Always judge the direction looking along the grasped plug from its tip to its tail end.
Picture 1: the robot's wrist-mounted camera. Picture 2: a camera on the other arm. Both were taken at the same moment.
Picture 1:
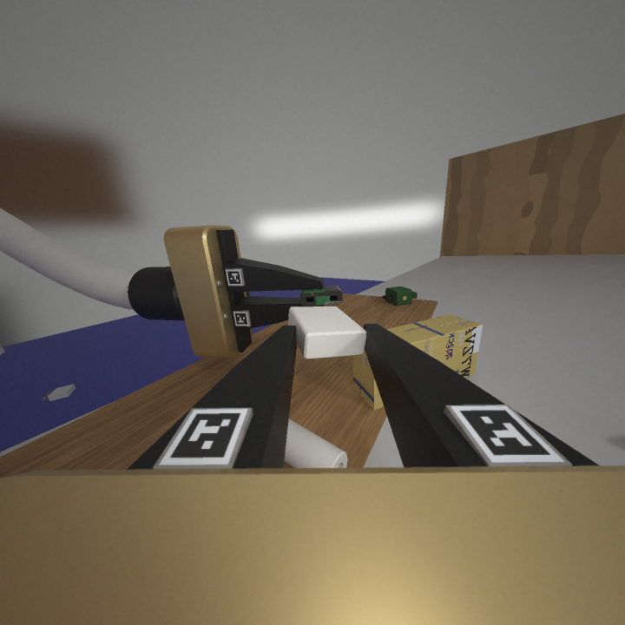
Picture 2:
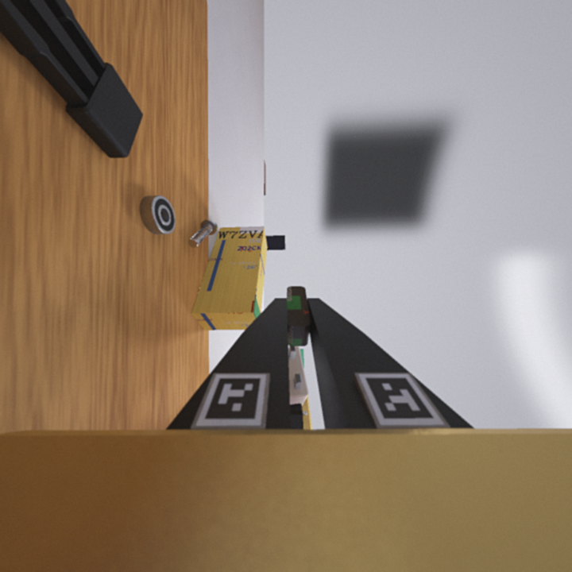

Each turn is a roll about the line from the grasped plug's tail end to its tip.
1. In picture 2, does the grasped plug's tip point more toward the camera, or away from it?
toward
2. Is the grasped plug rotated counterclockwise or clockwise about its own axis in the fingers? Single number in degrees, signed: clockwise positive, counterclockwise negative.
-7
